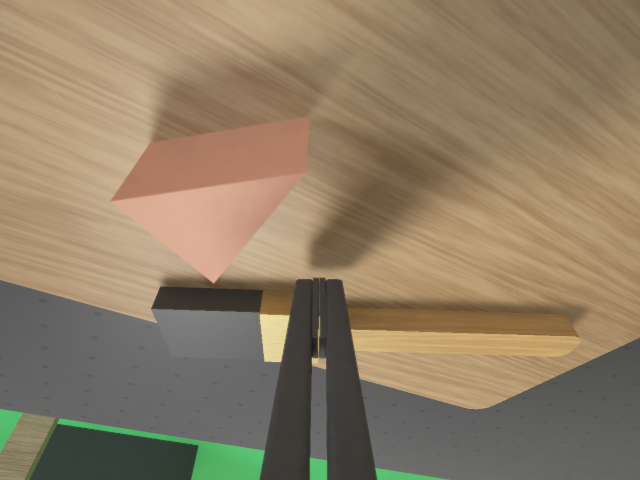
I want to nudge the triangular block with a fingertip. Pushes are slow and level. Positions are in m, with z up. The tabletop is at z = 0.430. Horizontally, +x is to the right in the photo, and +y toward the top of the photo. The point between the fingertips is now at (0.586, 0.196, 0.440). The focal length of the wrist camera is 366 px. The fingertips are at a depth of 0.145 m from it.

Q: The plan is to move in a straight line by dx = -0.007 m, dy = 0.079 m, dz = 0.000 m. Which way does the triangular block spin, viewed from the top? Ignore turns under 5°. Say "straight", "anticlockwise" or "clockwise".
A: anticlockwise

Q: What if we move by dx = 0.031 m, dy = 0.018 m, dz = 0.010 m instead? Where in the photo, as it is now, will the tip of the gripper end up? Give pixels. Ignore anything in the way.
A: (410, 279)

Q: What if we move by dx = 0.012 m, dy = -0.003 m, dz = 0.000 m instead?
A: (348, 292)
